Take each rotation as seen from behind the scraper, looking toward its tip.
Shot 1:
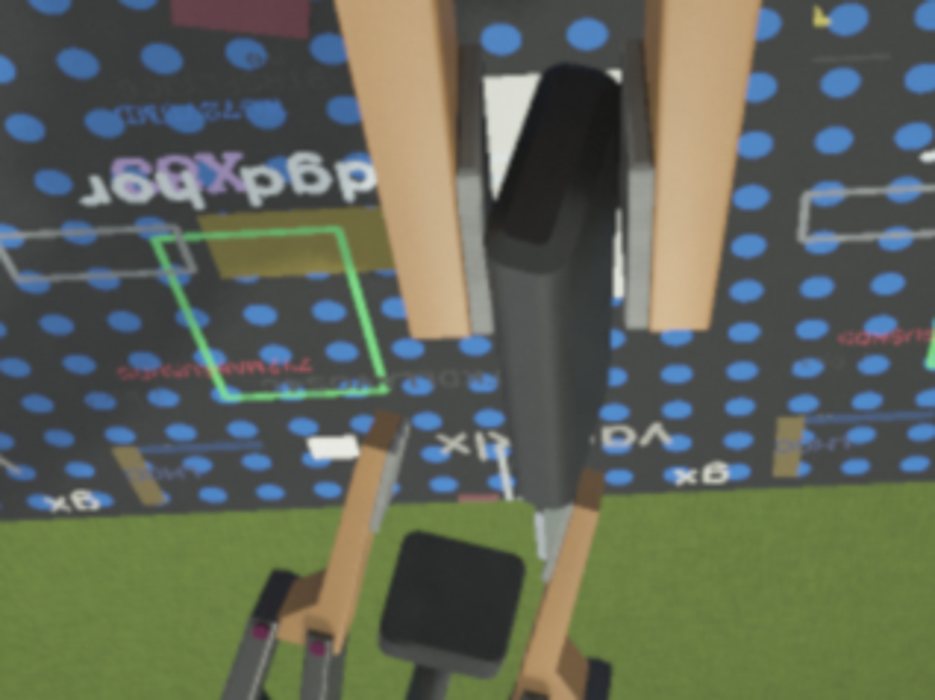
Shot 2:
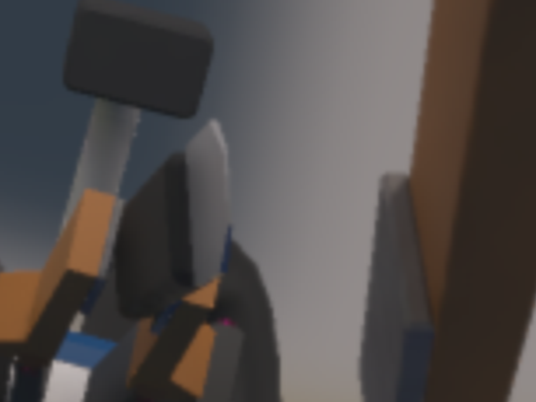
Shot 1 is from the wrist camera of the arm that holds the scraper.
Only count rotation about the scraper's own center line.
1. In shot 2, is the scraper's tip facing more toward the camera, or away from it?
toward

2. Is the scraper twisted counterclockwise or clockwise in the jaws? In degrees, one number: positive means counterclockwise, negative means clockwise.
-18
